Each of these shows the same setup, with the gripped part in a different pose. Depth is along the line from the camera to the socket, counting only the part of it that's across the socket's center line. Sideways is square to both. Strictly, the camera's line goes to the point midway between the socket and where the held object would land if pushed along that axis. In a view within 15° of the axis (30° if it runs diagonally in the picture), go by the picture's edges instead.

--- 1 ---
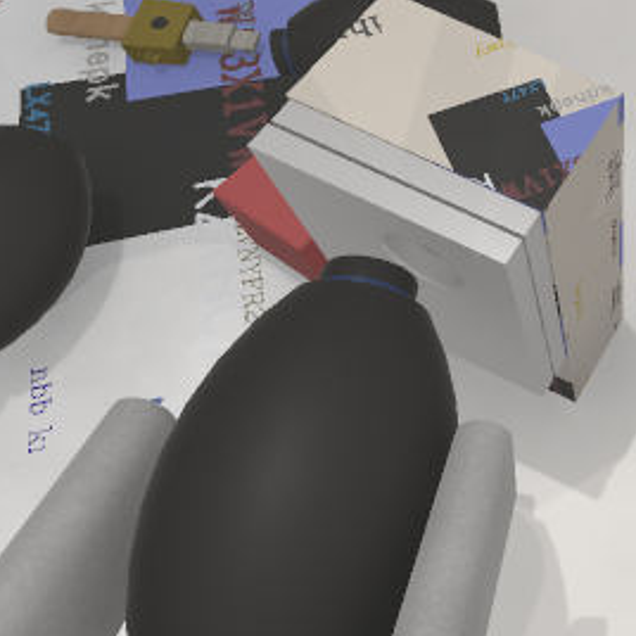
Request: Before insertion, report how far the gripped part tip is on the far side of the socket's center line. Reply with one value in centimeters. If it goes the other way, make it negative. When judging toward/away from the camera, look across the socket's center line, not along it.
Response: -0.98
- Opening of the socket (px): (421, 262)

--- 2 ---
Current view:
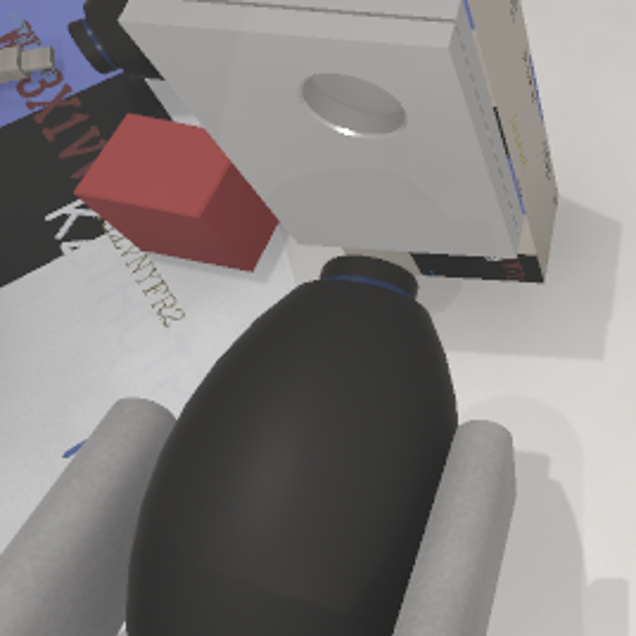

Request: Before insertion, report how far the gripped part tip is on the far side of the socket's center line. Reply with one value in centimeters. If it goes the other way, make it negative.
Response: 0.50

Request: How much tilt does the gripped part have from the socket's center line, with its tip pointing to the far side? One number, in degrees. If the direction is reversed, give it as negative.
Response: 0
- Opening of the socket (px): (353, 107)

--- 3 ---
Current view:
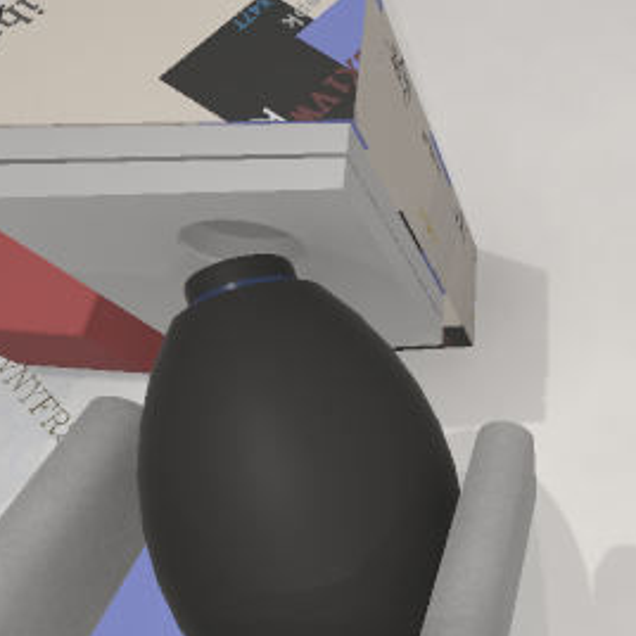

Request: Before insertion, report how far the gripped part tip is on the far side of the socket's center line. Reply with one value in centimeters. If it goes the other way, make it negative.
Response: 0.00
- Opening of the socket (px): (243, 245)
